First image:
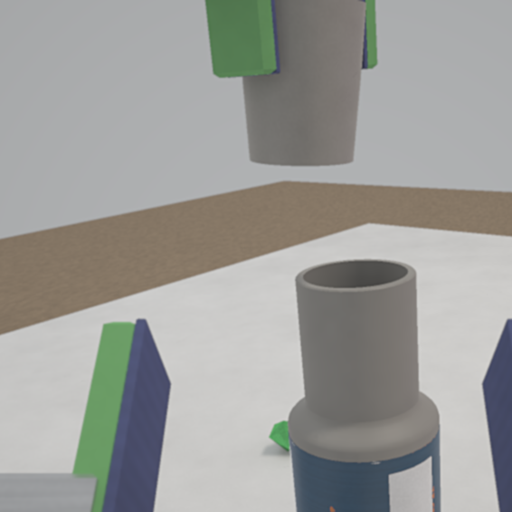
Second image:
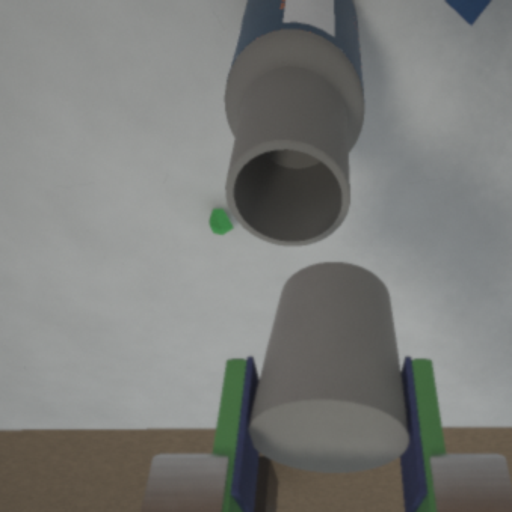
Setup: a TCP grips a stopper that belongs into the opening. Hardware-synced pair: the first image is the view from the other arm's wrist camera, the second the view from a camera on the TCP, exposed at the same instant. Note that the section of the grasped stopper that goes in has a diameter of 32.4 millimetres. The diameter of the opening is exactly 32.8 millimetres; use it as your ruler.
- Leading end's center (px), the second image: (335, 304)
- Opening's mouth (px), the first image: (355, 273)
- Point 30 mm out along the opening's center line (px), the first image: (350, 175)
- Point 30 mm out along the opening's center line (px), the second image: (282, 272)
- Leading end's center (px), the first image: (301, 160)
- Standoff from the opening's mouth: 36 mm
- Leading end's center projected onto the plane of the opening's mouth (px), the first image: (310, 281)
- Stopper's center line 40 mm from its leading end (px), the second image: (328, 438)

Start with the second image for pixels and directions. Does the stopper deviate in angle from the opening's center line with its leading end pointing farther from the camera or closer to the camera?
Farther

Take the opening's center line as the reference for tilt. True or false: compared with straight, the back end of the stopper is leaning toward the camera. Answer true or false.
true

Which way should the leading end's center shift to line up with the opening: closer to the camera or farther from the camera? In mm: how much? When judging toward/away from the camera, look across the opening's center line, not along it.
Closer, 5 mm

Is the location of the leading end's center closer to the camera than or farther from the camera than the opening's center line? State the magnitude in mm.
Farther, 5 mm

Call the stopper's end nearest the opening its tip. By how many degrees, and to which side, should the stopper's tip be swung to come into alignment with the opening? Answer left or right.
3 degrees, left

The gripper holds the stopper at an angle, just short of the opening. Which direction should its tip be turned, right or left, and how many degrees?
Left, 3 degrees
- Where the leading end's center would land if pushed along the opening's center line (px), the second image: (334, 216)
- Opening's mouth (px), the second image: (288, 200)
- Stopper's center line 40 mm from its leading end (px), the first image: (301, 6)

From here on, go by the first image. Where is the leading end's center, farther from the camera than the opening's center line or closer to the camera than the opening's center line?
Closer

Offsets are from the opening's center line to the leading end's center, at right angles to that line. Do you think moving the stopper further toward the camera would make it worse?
Yes
